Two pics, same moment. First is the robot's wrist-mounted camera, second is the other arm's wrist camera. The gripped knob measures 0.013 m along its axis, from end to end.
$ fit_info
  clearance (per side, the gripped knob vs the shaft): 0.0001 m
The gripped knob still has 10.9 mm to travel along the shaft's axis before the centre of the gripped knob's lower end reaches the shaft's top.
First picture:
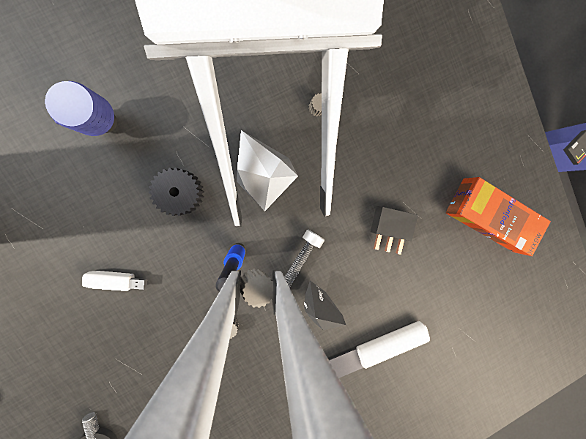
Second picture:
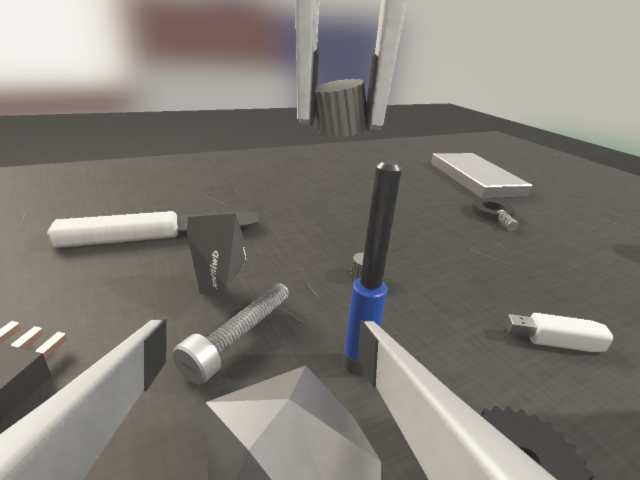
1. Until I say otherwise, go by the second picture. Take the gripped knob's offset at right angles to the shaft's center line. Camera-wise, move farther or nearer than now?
Farther
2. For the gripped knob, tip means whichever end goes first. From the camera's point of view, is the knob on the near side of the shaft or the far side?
The near side.
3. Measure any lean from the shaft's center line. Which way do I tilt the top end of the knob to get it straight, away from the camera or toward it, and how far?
Away from the camera, 5 degrees
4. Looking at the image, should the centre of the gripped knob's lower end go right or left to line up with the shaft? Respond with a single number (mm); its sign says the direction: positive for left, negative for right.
-16.1
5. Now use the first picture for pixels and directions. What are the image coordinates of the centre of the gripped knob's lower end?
(253, 283)
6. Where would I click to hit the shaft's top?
(223, 286)
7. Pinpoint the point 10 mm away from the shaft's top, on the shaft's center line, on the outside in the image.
(220, 293)
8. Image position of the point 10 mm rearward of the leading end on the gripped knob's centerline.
(257, 289)
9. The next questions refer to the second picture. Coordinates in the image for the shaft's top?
(389, 162)
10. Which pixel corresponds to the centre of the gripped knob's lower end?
(343, 129)
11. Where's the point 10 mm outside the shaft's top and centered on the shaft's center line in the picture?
(394, 132)
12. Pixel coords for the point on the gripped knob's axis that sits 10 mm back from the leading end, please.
(339, 96)
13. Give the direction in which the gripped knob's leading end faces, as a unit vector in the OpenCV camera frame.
[0.16, 0.83, 0.53]
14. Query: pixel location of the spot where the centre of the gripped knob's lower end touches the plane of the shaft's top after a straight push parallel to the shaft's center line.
(340, 163)
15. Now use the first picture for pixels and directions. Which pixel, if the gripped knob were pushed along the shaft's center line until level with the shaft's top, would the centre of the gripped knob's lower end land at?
(254, 276)
